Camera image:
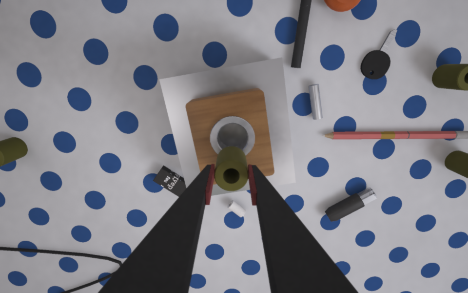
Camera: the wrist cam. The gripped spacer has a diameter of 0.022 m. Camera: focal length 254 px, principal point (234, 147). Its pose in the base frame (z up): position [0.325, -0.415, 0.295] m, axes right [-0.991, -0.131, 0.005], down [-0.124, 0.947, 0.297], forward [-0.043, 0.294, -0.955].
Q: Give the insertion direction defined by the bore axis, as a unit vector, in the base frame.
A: [0.00, 0.00, -1.00]

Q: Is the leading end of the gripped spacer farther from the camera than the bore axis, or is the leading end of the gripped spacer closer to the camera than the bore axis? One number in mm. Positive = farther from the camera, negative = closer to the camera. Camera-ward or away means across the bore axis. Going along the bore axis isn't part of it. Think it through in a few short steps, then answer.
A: Leading end at (231, 160), bore at (232, 138)
Gap along the axis ≈ 1.5 mm
Pushed straight in, it lands at (231, 159)
Its miss has a component of 20.8 px farther from the camera
Scale that way ≈ 1.29 px/mm
Offset = 20.8 / 1.29 = 16.1 mm
Answer: 16.1

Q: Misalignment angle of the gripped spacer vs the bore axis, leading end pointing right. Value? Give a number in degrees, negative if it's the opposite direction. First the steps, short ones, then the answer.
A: Leading end at (231, 160)
20 mm back along its center line: (231, 170)
If it were straight, that would be at (231, 170)
The difference has a component of 0.0 px right
At about 1.5 px/mm, that's 0.0 / 1.5 = 0.0 mm
Its rear end leans asin(0.0 / 20) = 0° that way
Answer: 0

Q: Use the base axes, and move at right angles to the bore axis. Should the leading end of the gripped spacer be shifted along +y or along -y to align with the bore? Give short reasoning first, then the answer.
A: Move right ≈ 0.5 mm, along [-0.99, -0.12, 0.00]
Move farther from the camera ≈ -16.1 mm, along [-0.12, 0.99, 0.00]
y: 0.5 × -0.12 + -16.1 × 0.99 = -16.0 mm
Answer: -y

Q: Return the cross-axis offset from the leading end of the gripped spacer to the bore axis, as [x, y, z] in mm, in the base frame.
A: [1.4, -16.1, 0.0]

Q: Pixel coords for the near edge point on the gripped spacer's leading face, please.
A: (231, 146)

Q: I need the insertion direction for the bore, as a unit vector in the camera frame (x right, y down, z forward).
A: [0.00, -0.30, 0.95]

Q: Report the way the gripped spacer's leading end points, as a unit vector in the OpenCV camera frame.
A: [0.00, -0.30, 0.95]

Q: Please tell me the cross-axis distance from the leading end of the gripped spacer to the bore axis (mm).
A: 16.1
